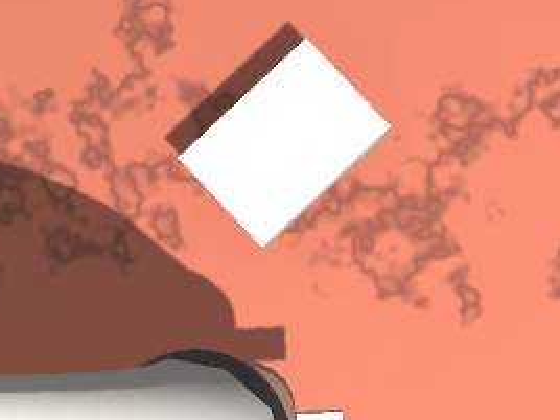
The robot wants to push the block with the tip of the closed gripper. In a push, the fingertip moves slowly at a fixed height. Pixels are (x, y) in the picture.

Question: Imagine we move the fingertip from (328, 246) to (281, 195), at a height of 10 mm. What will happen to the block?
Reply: It slides, and turns clockwise by about 20° (seen from above).
